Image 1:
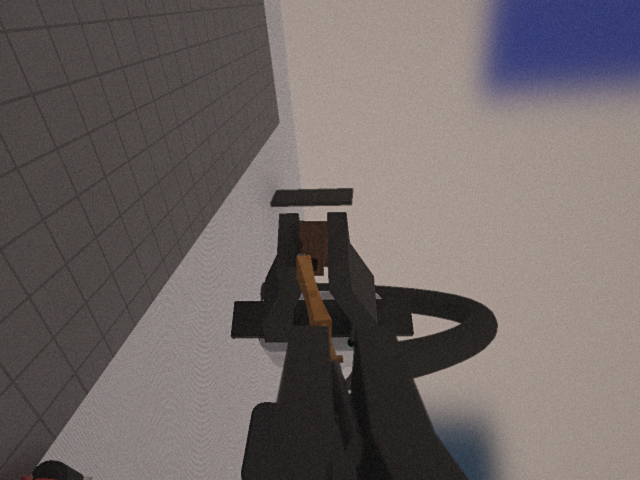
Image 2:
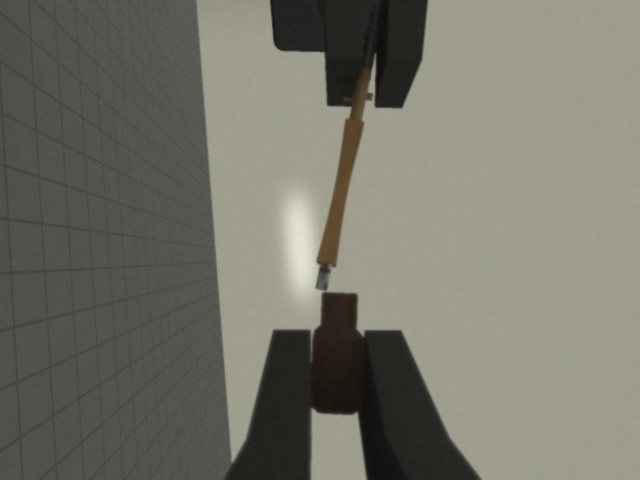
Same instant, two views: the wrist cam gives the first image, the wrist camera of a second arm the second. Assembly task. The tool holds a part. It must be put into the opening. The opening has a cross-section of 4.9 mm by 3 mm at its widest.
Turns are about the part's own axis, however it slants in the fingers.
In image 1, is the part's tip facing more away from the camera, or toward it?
away
